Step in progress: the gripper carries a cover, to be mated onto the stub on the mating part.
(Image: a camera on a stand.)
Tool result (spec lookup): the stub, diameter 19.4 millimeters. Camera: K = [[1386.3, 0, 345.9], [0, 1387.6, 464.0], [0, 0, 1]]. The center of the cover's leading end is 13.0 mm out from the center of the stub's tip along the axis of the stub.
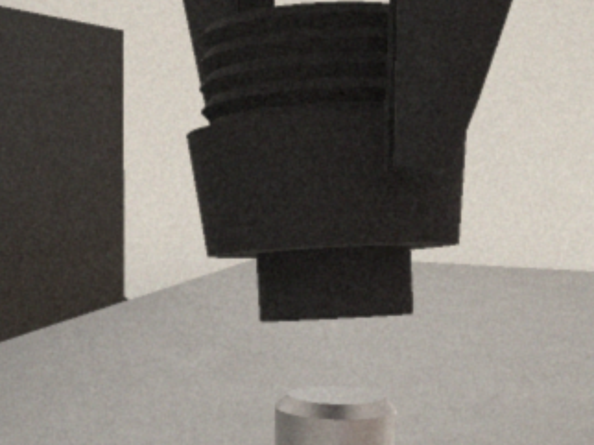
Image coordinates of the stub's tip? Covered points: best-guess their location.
(336, 394)
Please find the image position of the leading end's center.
(336, 318)
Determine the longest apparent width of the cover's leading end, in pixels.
154
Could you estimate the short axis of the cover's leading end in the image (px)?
1
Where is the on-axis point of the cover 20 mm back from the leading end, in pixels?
(329, 184)
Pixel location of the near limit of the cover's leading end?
(335, 319)
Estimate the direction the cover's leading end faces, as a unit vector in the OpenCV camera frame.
[0.05, 0.99, 0.11]
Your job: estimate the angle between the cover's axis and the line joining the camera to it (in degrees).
89
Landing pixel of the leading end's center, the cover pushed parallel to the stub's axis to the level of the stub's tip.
(333, 402)
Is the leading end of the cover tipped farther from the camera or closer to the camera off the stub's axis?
closer
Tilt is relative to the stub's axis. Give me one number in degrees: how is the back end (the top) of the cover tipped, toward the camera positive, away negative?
-7°
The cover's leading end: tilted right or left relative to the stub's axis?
right
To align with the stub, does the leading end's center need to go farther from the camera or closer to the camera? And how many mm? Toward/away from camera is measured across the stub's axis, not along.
6 mm farther
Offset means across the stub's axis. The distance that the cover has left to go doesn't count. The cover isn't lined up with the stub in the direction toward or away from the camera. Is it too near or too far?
Too near
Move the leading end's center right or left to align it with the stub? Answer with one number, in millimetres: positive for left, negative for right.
0
